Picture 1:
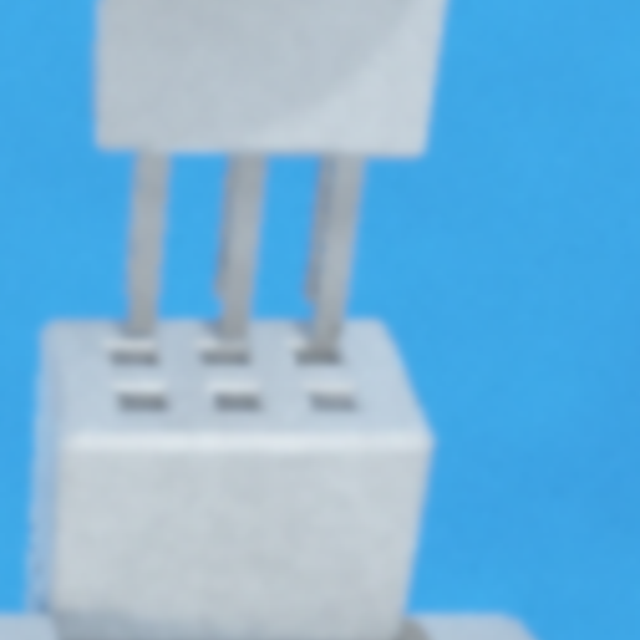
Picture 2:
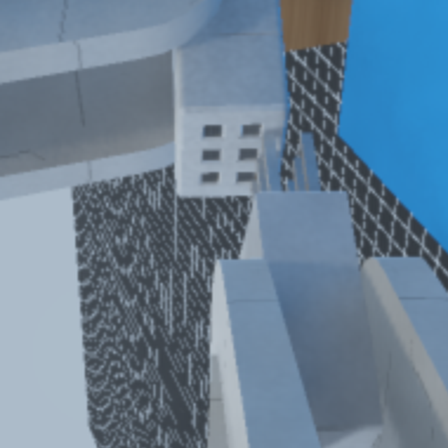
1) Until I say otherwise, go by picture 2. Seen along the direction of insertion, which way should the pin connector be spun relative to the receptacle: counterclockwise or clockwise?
It should be spun counterclockwise.

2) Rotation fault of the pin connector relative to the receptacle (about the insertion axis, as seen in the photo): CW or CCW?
CW

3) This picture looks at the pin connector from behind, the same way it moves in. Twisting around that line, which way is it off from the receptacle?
Clockwise.

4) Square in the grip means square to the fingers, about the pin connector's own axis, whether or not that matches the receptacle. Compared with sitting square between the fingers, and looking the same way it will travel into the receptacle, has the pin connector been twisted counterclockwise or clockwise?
clockwise

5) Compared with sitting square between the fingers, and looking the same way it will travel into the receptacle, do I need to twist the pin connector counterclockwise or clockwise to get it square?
counterclockwise

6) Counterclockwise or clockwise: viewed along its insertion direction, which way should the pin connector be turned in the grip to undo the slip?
It should be turned counterclockwise in the grip.

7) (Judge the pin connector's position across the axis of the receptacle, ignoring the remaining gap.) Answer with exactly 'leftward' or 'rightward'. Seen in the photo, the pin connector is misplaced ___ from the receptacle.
rightward

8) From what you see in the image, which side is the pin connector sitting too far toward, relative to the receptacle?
The right

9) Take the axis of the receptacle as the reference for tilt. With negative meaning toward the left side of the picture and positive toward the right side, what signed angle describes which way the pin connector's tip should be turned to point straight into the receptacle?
+2°

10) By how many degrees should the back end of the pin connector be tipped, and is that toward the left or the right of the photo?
2°, toward the left.

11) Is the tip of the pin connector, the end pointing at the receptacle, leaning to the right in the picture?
No

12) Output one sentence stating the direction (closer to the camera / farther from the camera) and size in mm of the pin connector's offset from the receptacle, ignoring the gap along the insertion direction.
The pin connector is 1.2 mm farther from the camera.
